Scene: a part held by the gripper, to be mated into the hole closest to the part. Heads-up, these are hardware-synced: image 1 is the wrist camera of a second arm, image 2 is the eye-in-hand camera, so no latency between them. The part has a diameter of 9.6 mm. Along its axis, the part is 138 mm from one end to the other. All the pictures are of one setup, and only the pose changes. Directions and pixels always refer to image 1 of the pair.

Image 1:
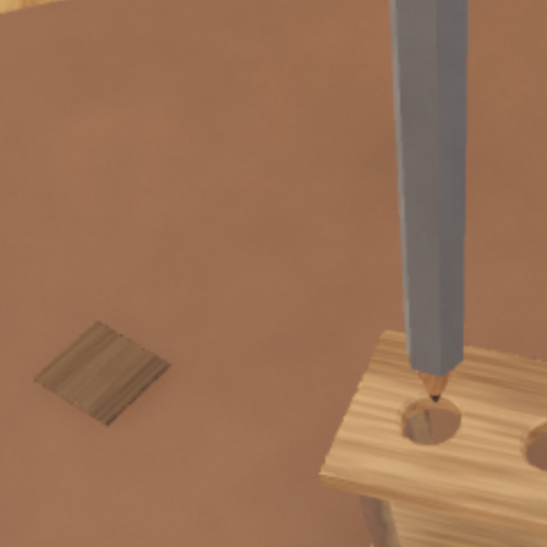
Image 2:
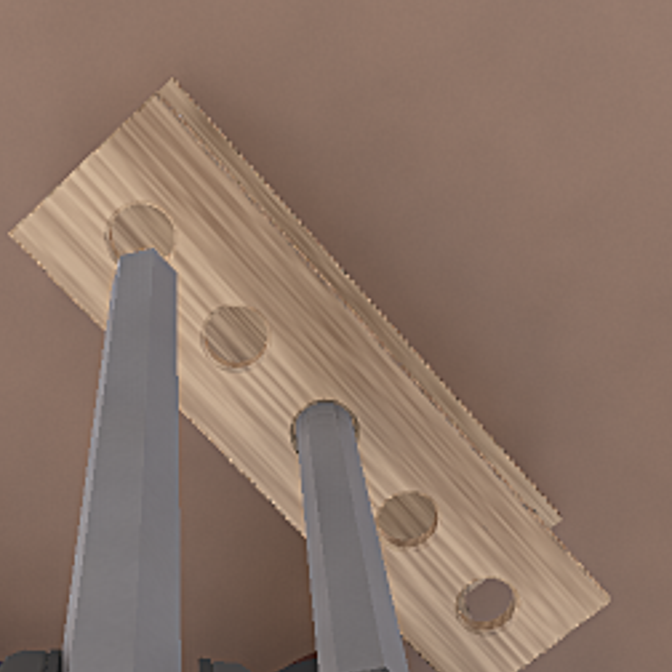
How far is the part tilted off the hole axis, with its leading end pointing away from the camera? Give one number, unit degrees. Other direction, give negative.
+5
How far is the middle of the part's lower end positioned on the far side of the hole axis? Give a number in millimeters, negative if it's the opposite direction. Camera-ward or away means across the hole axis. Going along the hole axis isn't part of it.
-0.6
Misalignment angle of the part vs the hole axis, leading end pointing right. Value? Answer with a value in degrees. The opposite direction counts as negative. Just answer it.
-5
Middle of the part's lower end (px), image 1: [435, 399]
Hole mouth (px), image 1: [430, 417]
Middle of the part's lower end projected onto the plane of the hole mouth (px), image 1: [439, 419]

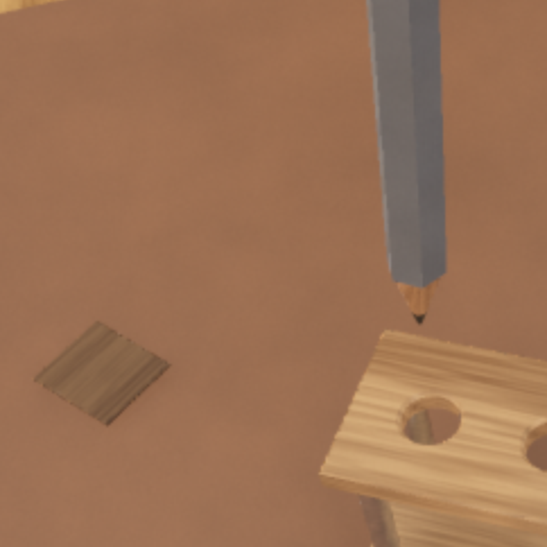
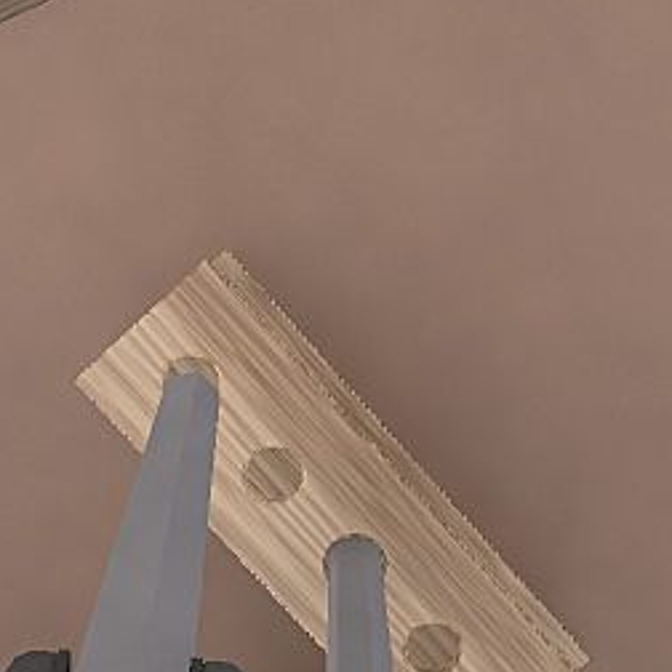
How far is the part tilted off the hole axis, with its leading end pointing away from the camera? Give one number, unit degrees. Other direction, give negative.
+2
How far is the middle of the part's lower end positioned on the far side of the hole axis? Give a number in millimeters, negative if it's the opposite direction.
+4.3
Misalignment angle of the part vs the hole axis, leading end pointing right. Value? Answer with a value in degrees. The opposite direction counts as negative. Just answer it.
-5
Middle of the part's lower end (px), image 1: [419, 321]
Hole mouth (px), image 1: [430, 417]
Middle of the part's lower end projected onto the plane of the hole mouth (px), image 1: [434, 396]

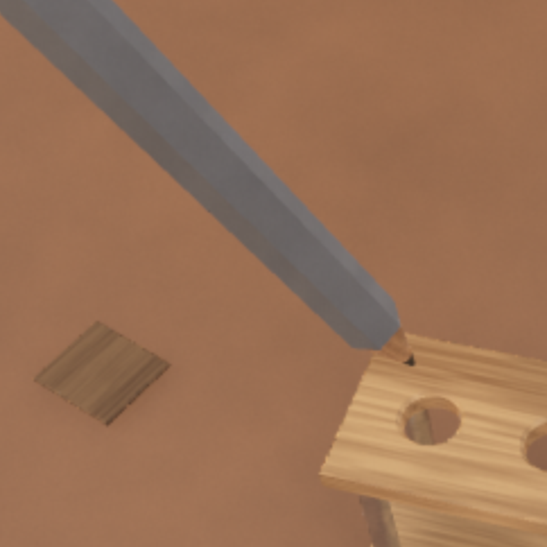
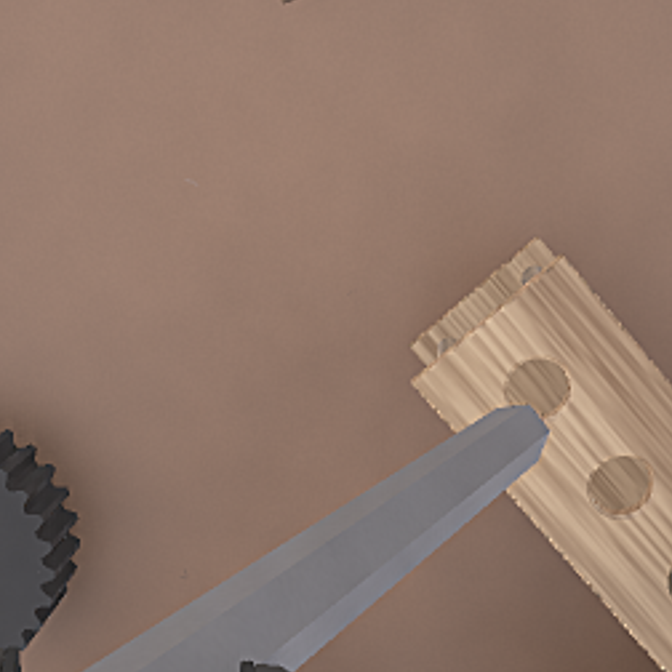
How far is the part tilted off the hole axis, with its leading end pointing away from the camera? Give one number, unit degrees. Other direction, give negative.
+6
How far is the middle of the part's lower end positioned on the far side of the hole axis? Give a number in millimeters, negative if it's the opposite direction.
-1.3
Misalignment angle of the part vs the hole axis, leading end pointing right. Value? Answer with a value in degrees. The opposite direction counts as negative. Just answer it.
+19
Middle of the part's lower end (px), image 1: [412, 363]
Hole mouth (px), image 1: [430, 417]
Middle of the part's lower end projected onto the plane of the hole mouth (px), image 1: [425, 425]
